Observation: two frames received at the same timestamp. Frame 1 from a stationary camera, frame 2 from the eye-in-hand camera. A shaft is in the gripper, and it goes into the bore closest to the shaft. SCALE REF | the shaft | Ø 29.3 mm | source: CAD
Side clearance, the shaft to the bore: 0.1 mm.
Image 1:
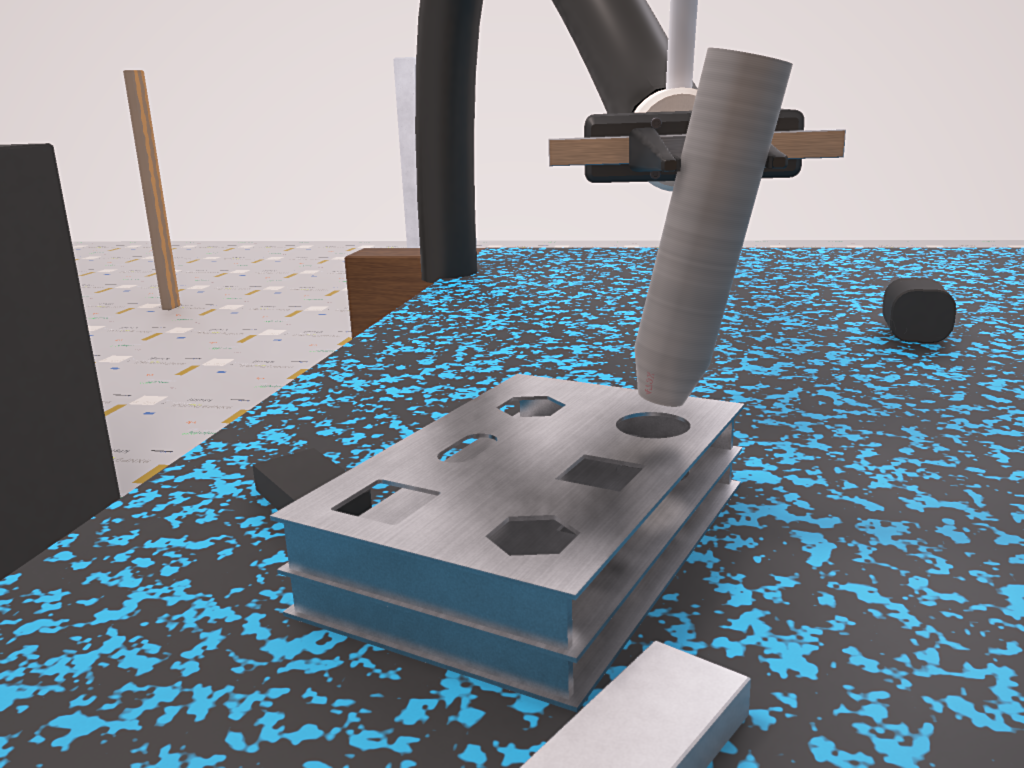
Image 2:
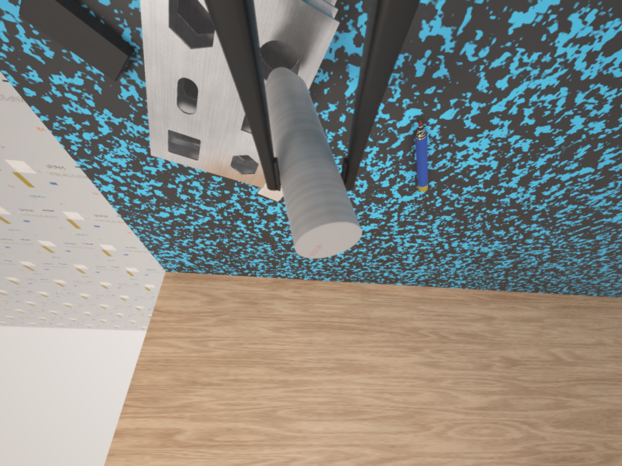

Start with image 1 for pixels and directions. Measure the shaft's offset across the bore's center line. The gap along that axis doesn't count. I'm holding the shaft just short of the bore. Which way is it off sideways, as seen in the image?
Right.
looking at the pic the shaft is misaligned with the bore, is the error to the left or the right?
to the right
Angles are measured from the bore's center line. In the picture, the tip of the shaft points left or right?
left
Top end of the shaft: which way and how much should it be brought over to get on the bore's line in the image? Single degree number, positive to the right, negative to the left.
-13°
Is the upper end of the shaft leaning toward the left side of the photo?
No
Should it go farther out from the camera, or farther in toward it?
Farther out from the camera, 4.0 mm.
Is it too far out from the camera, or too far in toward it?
Too far in toward the camera, 4.0 mm.
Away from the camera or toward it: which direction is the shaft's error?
Toward the camera.
